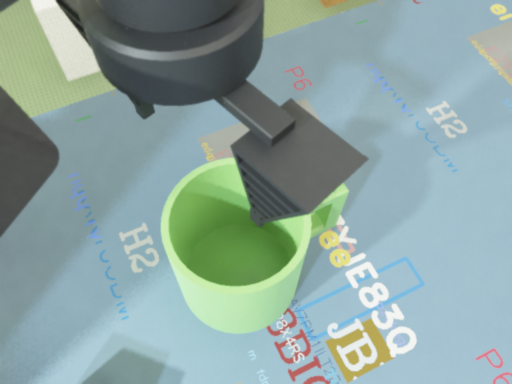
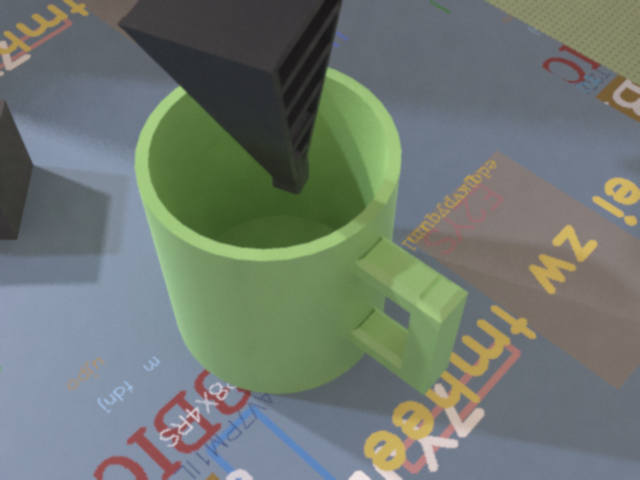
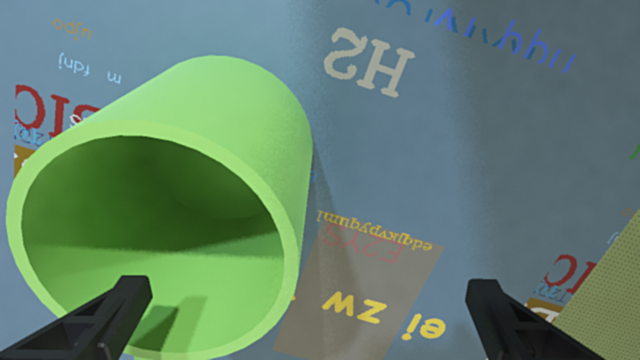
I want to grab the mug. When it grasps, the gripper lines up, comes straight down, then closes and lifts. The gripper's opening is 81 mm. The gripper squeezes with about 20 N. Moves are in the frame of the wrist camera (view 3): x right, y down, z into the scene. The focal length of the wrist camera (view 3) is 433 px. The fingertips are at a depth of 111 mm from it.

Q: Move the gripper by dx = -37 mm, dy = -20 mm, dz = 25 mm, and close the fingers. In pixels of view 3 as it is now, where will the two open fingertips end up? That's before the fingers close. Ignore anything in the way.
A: (65, 204) and (319, 206)

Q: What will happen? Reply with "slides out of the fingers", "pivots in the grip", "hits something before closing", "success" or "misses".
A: success
